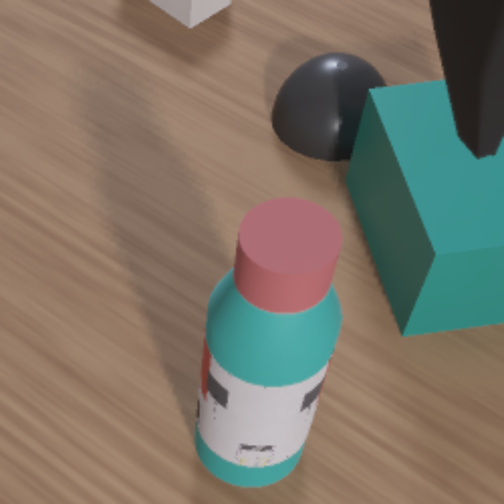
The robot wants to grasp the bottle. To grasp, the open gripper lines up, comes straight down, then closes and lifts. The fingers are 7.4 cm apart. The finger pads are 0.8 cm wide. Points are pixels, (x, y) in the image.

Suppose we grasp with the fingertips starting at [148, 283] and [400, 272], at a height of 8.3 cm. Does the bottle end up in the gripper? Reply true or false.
true
